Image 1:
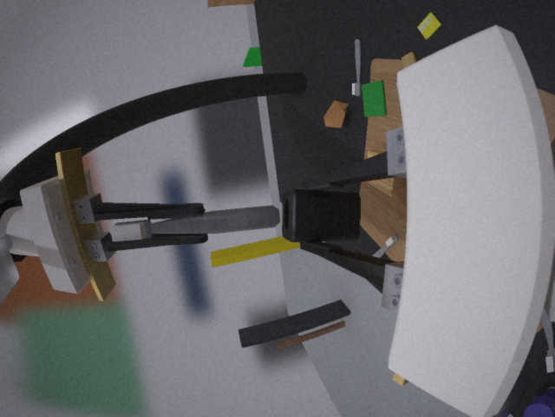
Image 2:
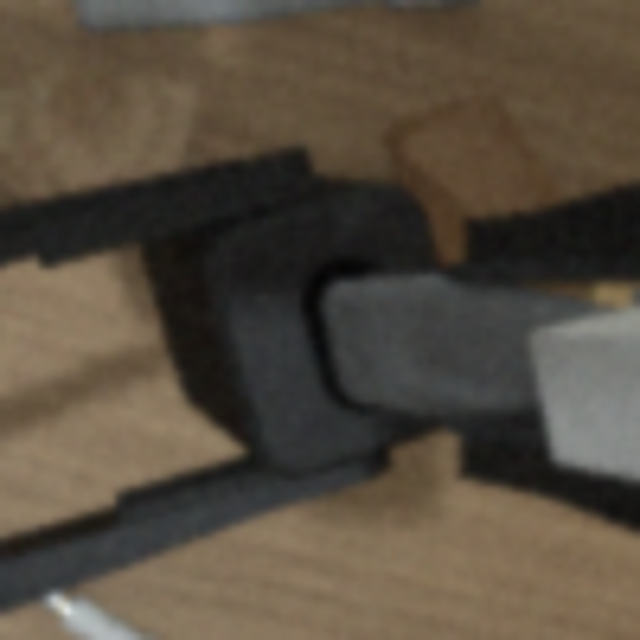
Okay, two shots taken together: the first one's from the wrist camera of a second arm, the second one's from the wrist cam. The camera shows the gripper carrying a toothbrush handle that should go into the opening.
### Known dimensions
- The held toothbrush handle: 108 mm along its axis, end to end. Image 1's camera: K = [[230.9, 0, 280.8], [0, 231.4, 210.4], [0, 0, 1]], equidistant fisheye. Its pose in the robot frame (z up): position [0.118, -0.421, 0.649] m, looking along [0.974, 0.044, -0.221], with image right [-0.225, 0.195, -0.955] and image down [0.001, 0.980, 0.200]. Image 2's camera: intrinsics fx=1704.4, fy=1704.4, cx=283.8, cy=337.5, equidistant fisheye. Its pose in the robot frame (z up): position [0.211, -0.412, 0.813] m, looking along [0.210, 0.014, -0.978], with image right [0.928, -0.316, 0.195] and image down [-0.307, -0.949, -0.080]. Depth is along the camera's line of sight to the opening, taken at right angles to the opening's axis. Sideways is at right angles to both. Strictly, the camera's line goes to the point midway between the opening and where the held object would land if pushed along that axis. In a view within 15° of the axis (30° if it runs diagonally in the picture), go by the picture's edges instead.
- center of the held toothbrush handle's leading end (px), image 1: (279, 215)
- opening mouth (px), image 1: (286, 214)
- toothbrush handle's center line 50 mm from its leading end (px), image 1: (199, 223)
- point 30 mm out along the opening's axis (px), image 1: (239, 213)
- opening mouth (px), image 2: (355, 335)
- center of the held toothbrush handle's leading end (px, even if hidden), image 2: (346, 340)
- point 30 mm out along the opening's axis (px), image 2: (441, 372)
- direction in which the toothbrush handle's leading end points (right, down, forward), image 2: [-0.24, -0.02, 0.97]
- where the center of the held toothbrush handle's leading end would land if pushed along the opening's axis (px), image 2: (333, 334)
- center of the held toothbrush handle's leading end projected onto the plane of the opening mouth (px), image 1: (287, 215)
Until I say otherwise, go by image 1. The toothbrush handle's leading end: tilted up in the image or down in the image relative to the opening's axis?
up
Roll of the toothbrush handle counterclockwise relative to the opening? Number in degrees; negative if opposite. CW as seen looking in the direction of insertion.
-5
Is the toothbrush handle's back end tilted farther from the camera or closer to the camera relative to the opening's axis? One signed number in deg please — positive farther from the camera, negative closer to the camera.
1
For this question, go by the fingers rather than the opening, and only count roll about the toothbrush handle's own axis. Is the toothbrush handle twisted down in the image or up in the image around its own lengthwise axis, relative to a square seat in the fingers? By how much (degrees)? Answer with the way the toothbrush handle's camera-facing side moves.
up, 14 deg
